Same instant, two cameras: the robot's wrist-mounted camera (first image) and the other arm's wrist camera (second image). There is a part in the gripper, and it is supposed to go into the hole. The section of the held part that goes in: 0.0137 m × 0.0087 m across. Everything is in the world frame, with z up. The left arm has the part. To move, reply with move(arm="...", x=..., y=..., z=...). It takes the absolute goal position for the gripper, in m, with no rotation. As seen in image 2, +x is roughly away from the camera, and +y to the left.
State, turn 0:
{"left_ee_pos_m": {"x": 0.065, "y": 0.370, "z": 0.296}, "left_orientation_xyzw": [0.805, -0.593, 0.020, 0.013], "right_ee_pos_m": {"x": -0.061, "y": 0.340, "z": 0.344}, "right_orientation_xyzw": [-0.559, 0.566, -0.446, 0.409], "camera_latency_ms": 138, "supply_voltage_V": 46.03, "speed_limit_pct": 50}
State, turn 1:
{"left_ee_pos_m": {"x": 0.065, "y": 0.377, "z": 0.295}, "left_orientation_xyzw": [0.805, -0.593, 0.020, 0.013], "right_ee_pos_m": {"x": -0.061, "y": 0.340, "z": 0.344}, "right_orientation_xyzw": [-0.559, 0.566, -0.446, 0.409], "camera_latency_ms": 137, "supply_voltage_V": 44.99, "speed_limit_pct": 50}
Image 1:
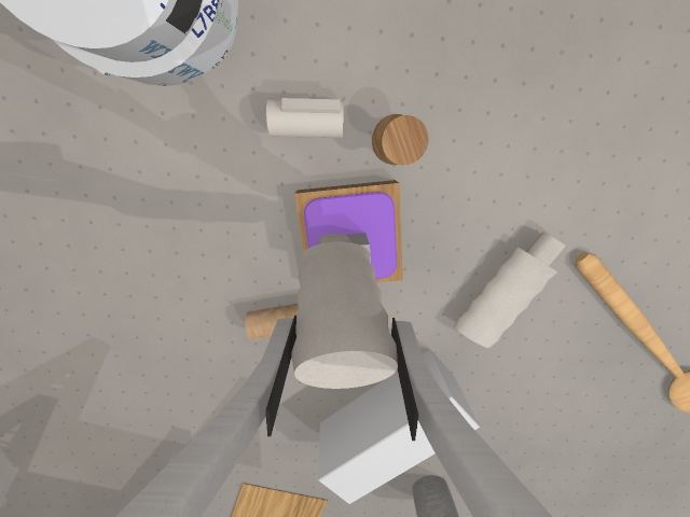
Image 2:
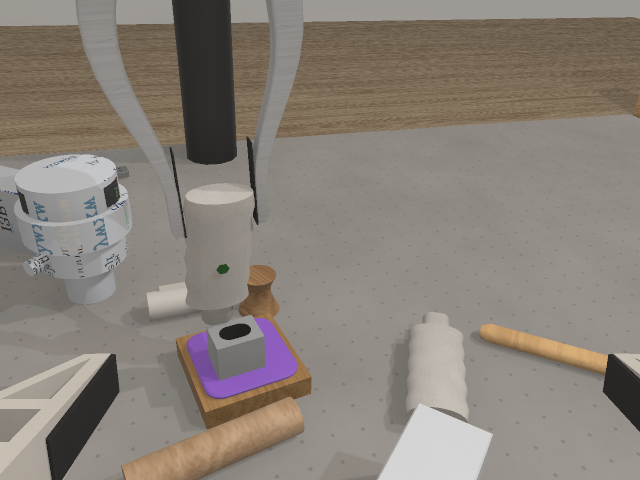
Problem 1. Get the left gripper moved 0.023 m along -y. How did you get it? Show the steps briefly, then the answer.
Now at {"x": 0.065, "y": 0.377, "z": 0.295}
Move by {"x": 0.000, "y": -0.023, "z": 0.000}
x: 0.065 + 0.000 = 0.065
y: 0.377 - 0.023 = 0.354
z: 0.295 + 0.000 = 0.295
Answer: move(arm="left", x=0.065, y=0.354, z=0.295)
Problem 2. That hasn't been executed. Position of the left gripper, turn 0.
{"x": 0.065, "y": 0.370, "z": 0.296}
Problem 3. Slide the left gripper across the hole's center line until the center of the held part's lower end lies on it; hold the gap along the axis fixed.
move(arm="left", x=0.057, y=0.368, z=0.295)
